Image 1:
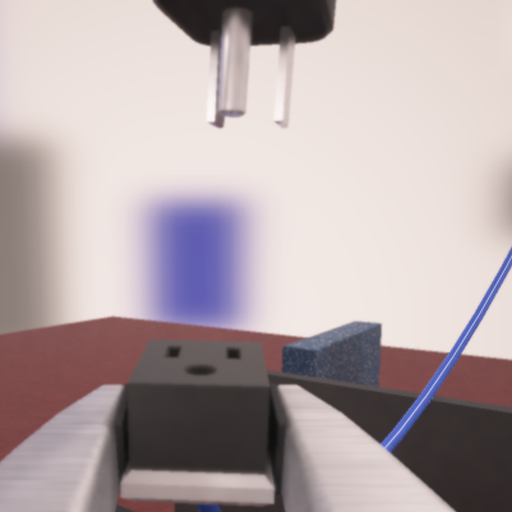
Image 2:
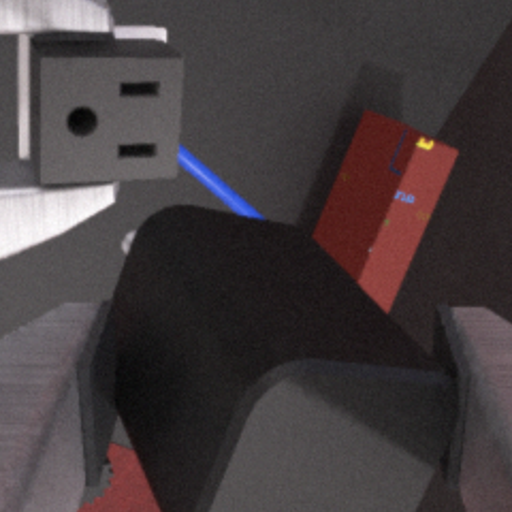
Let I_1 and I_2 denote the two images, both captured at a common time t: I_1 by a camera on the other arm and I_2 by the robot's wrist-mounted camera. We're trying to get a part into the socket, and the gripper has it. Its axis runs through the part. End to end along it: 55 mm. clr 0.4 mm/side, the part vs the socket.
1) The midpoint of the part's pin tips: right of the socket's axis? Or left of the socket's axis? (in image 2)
left
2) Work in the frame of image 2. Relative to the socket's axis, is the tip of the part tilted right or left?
left
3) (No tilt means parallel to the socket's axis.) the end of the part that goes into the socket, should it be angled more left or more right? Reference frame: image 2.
right
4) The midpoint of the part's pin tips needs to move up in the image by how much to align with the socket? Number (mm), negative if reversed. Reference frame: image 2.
6.5
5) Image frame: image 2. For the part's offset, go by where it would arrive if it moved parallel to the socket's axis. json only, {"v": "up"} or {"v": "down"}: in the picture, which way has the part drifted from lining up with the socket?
{"v": "down"}
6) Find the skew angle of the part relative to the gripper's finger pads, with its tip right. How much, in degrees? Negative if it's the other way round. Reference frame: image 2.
-24
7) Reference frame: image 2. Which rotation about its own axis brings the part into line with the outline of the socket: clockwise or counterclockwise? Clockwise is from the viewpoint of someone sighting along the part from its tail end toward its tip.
counterclockwise
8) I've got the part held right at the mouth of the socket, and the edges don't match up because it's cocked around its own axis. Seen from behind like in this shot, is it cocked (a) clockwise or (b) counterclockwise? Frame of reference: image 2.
a
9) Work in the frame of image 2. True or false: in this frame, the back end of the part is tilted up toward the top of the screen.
False
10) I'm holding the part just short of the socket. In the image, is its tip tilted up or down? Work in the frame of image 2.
Up
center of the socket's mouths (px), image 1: (202, 360)
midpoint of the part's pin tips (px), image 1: (240, 121)
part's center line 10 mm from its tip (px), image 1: (244, 61)
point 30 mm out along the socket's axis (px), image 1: (203, 207)
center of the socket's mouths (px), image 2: (112, 120)
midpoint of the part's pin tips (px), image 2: (171, 248)
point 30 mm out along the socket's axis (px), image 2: (150, 174)
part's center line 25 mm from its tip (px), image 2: (230, 333)
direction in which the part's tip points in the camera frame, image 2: [-0.42, -0.39, 0.82]
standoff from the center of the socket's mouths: 45.1 mm
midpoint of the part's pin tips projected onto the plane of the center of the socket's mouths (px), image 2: (111, 152)
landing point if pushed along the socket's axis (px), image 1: (234, 360)
